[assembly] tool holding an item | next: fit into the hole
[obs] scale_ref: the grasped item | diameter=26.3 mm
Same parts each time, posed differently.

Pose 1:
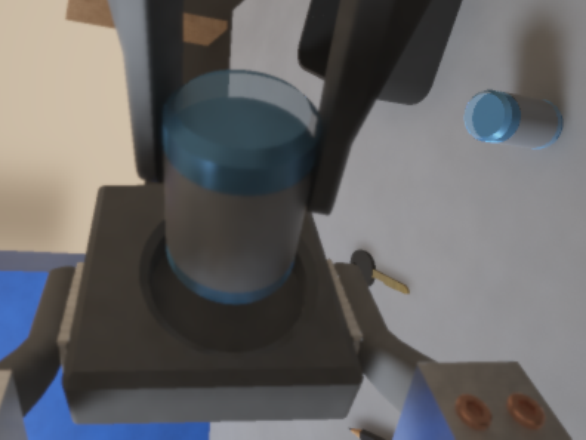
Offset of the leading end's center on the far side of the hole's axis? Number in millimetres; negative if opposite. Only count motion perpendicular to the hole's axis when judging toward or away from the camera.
0.0

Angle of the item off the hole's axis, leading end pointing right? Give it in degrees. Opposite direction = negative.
0

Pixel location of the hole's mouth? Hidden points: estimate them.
(227, 266)

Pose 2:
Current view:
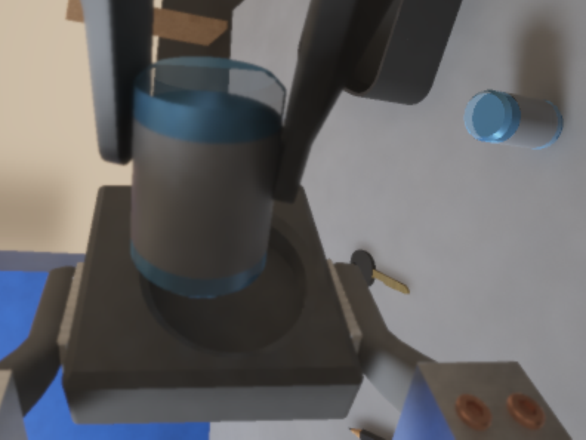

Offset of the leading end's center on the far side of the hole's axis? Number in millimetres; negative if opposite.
-5.0

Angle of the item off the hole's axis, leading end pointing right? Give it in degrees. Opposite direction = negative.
-1

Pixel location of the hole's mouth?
(227, 266)

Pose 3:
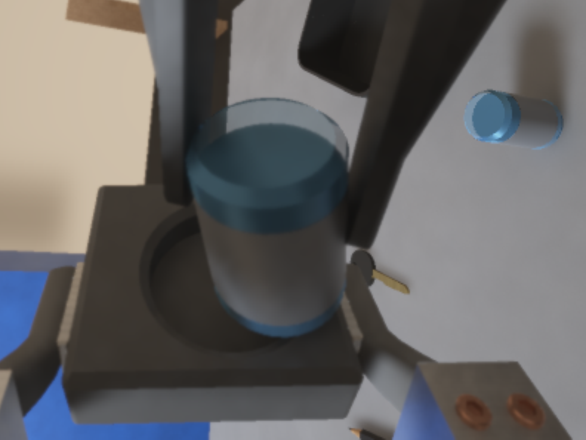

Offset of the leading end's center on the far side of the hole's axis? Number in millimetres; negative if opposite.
-1.8

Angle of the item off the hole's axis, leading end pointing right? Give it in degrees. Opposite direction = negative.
10

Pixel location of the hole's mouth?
(227, 266)

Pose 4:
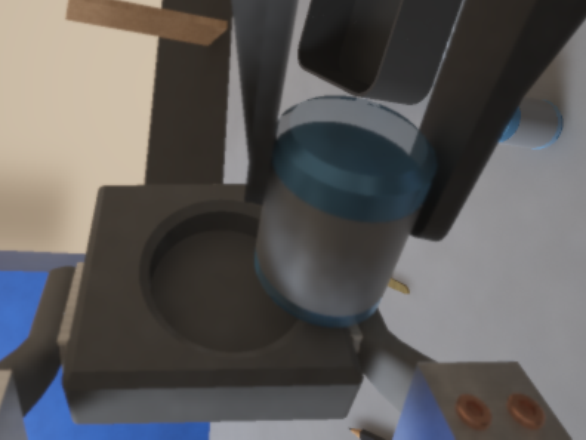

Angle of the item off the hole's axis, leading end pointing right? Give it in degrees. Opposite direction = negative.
-1

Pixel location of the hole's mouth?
(227, 266)

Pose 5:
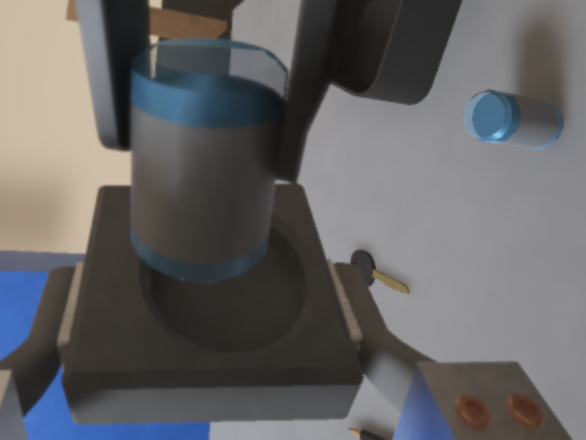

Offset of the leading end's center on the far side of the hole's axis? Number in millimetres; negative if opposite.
-4.0

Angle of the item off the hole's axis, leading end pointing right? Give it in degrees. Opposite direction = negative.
-1

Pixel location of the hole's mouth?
(227, 266)

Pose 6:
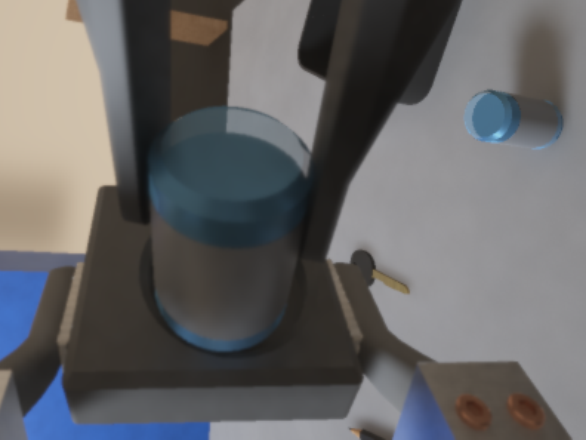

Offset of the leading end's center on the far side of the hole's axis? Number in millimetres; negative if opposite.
-6.8

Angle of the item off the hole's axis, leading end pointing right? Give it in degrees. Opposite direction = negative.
0

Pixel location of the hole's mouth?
(227, 266)

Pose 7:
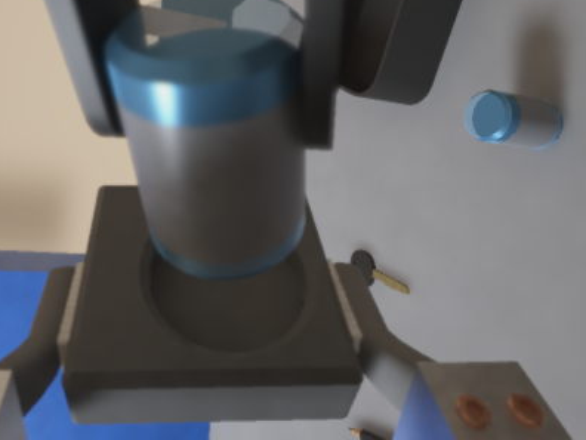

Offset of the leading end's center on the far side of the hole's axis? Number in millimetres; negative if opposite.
-8.3

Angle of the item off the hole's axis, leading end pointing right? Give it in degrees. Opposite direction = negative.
8

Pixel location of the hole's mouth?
(227, 266)
